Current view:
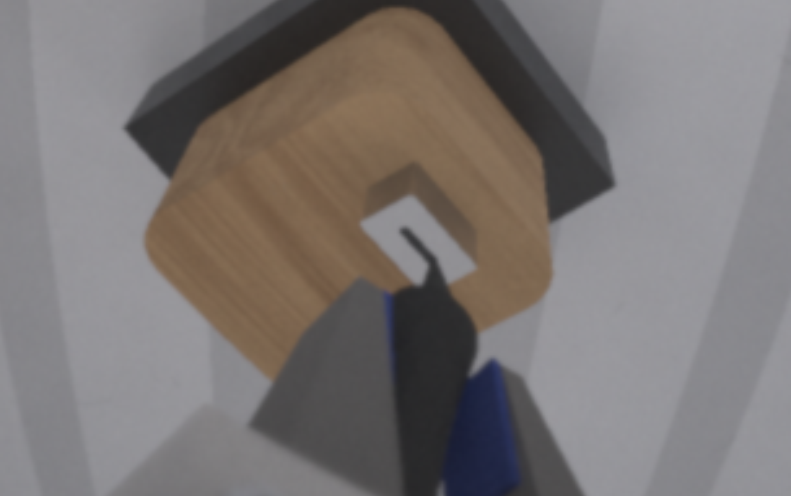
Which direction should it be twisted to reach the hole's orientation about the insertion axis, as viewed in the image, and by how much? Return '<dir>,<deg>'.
counterclockwise,14.4
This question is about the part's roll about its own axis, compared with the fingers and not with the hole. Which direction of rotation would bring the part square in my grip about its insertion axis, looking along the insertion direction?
Counterclockwise
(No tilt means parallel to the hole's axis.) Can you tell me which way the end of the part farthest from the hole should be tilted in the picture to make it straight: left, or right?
Right
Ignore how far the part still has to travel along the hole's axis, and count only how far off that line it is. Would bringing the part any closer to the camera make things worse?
Yes
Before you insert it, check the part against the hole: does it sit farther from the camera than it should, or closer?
Closer
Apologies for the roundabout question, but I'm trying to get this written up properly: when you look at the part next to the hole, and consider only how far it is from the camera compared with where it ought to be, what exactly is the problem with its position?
It's too close to the camera
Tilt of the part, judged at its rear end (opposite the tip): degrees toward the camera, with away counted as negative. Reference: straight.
8.8°
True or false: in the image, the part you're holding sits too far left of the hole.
False
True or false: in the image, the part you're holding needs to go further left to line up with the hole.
True
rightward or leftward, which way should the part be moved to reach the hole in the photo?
leftward
